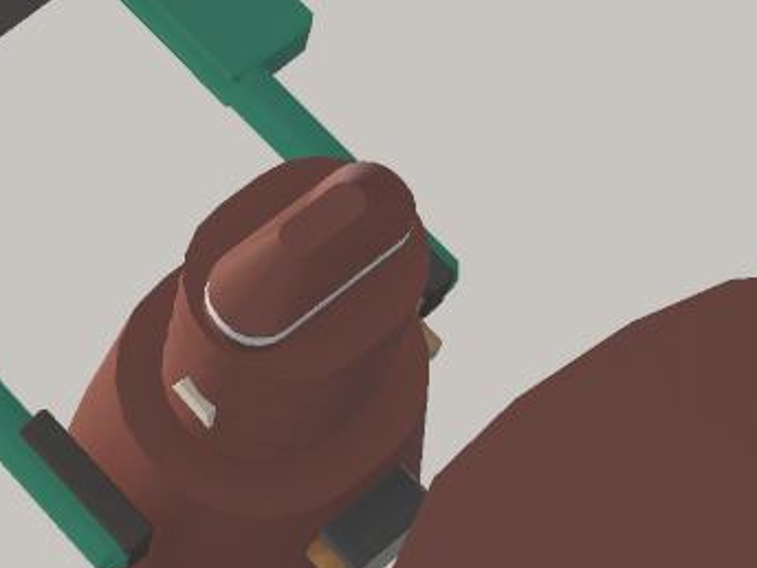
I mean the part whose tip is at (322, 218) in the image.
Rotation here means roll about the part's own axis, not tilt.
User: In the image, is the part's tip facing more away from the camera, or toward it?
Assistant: toward
